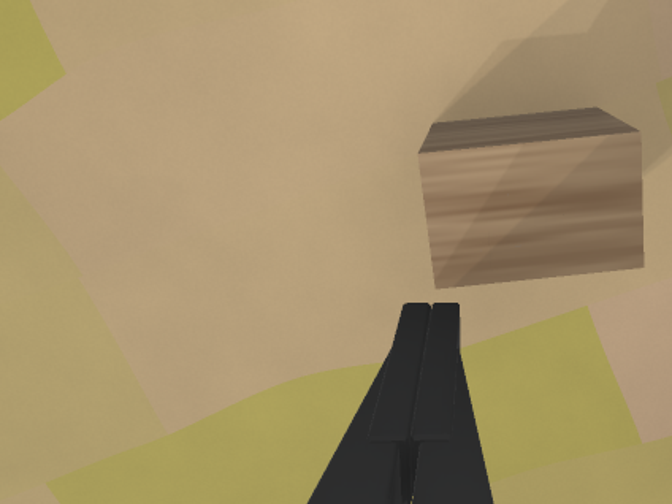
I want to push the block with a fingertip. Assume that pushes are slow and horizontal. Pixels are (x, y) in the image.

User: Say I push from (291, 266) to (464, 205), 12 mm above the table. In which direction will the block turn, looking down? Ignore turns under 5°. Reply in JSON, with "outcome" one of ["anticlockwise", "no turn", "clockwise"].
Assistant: {"outcome": "no turn"}
